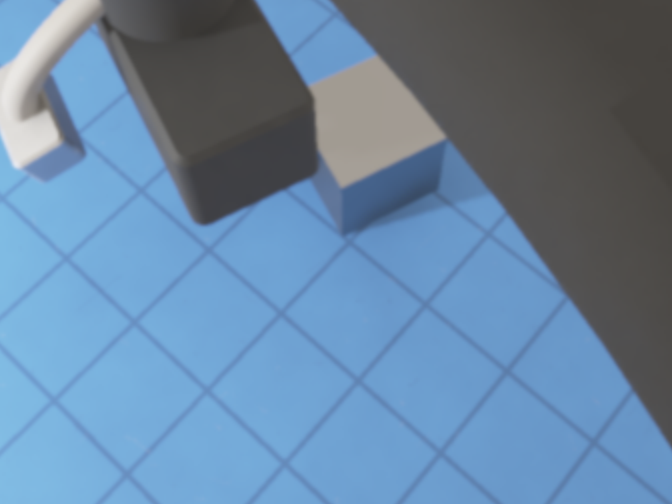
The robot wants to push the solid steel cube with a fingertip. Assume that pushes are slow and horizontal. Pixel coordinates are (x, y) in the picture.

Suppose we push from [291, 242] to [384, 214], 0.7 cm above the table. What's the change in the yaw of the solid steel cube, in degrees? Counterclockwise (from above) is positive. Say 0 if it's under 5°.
20
